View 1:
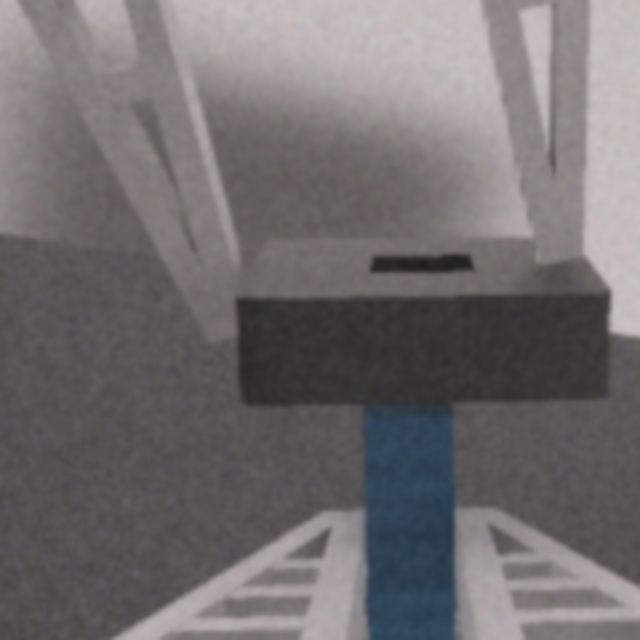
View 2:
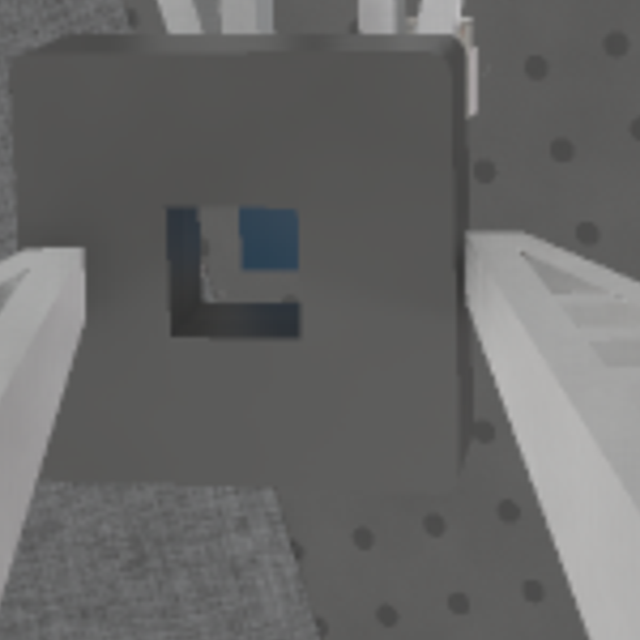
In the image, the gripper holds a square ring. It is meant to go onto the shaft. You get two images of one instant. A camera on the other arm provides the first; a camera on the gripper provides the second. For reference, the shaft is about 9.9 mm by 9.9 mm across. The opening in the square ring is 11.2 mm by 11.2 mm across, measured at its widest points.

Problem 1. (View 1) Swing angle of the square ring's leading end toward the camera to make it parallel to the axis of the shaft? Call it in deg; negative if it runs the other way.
0
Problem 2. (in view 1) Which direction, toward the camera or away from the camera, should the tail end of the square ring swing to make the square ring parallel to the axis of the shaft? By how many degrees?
0°
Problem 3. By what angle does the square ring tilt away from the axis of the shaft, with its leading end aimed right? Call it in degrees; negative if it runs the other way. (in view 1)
0
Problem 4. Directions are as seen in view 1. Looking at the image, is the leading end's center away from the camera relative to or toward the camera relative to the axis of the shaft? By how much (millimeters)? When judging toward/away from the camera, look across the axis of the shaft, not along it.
1.0 mm away
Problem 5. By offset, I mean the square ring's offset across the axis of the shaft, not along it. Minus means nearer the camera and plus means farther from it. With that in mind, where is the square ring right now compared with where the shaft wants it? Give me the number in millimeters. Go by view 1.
+1.0 mm
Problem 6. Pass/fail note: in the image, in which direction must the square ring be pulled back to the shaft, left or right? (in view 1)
Left
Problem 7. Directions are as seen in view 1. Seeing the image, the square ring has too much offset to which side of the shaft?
The right
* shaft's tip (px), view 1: (407, 403)
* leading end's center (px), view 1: (423, 359)
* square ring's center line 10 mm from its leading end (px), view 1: (422, 271)
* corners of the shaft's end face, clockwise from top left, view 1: (364, 393), (450, 391), (453, 415), (362, 416)
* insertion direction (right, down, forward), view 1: [0.00, 0.97, 0.24]
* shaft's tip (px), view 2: (292, 218)
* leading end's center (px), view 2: (261, 241)
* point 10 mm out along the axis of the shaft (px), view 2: (268, 245)
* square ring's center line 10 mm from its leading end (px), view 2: (235, 270)
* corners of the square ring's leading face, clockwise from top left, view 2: (49, 34), (466, 32), (474, 449), (69, 437)
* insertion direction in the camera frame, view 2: [0.16, -0.14, 0.98]
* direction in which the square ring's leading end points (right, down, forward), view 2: [0.16, -0.14, 0.98]
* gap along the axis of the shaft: 4.8 mm
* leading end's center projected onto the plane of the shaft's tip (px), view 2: (273, 228)
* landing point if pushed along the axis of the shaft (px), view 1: (424, 401)
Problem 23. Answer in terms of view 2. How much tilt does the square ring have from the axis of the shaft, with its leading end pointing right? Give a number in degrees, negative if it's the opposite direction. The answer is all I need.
0
